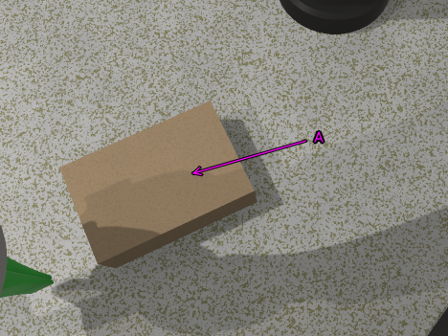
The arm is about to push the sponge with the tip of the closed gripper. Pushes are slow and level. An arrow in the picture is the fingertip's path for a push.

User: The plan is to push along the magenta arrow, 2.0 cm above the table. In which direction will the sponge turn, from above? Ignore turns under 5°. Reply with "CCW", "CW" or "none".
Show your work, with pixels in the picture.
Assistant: The push goes from (305, 140) to (193, 173).
In the picture, it goes mostly left.
The center of mass is at (162, 185).
The push's line passes through the center of mass.
Pushing left, through the center of mass, slides it with almost no turn.
Answer: none
